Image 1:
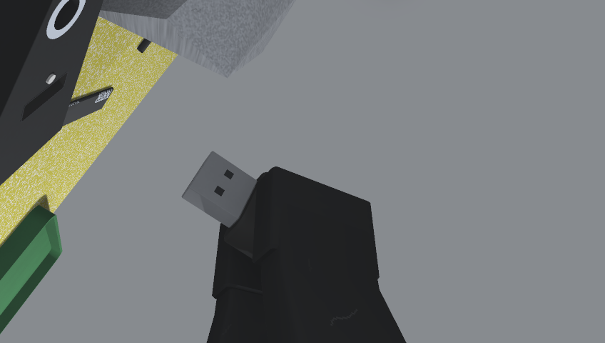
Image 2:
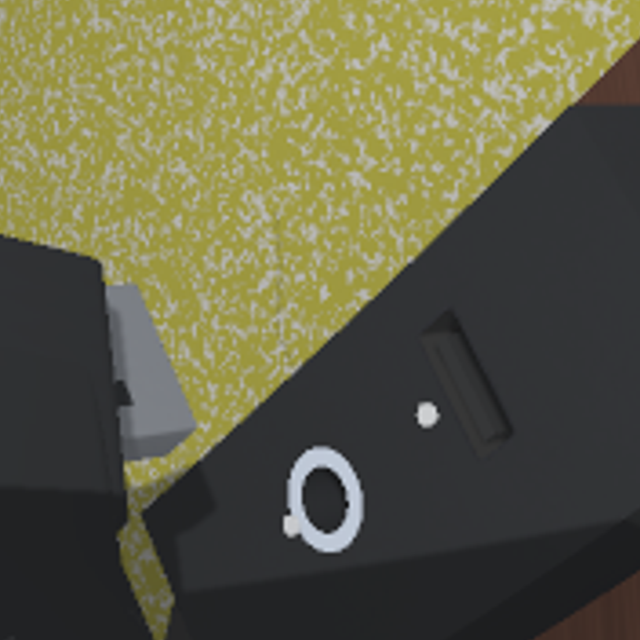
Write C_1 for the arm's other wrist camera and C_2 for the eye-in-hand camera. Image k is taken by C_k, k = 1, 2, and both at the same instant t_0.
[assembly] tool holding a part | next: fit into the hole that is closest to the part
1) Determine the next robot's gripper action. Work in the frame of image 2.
Shift the part 4.7 mm toward the bottom of the picture and 1.7 mm nearer to the camera. Then slide it straight in.

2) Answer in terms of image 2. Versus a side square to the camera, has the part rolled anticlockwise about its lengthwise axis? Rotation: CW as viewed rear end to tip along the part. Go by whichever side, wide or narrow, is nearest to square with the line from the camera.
Yes
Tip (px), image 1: (197, 173)
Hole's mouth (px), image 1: (45, 96)
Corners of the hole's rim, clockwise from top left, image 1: (24, 106), (67, 71), (63, 87), (21, 121)
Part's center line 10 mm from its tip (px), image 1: (236, 198)
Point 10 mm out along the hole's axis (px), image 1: (92, 126)
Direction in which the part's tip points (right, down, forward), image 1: [-0.80, -0.56, -0.21]
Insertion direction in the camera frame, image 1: [-0.80, -0.56, -0.21]
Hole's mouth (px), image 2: (465, 383)
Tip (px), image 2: (153, 368)
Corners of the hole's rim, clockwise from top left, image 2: (417, 336), (451, 306), (515, 433), (479, 461)
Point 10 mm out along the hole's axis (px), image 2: (384, 397)
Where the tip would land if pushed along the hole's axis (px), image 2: (443, 330)
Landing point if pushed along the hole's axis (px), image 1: (61, 84)

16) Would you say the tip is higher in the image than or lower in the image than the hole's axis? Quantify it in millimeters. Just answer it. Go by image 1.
3.6 mm higher
